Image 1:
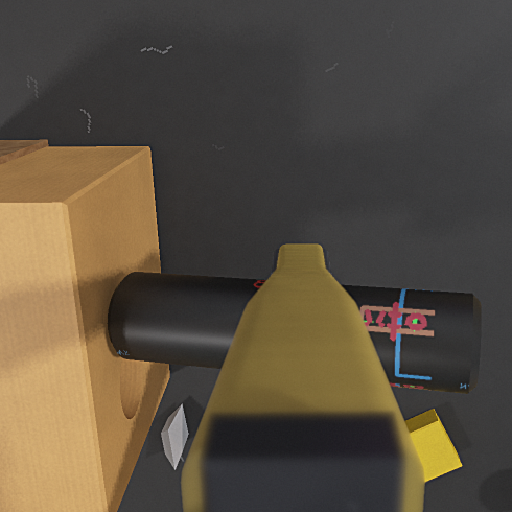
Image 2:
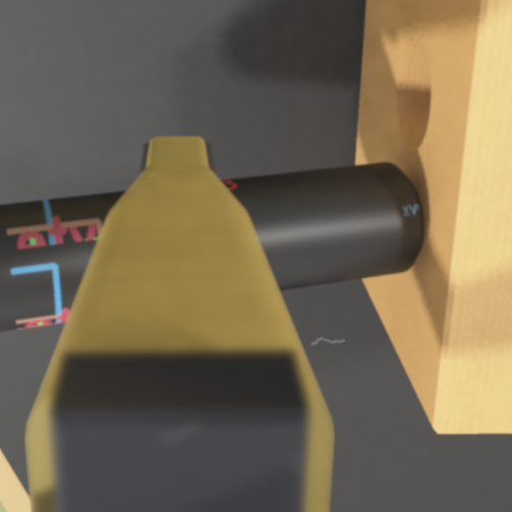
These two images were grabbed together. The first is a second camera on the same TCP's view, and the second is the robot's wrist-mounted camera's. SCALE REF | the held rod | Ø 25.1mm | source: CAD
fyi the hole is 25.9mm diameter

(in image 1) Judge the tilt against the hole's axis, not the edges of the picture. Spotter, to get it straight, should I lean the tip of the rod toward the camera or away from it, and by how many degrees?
Toward the camera, 12.7°
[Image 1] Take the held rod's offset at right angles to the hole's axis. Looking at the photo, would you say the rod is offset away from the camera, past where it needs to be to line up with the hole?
No
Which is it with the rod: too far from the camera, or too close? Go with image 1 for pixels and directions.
Too close to the camera, 20.5 mm.
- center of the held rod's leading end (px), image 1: (127, 314)
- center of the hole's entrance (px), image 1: (132, 376)
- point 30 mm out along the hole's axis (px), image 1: (227, 375)
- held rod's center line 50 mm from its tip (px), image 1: (296, 328)
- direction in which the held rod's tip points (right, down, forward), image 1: [-0.97, -0.05, 0.23]
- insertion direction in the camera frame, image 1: [-1.00, 0.01, 0.00]
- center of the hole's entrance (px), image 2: (412, 94)
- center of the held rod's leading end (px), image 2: (399, 216)
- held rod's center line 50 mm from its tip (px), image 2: (184, 243)
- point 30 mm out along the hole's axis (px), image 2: (280, 95)
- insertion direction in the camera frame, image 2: [1.00, -0.01, 0.00]
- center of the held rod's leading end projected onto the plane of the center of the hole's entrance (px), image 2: (415, 215)
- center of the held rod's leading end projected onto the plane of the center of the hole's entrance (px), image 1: (114, 314)
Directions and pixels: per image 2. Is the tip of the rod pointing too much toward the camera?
No
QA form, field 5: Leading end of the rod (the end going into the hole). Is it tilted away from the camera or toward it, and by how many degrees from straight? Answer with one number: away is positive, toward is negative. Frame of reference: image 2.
12.8°
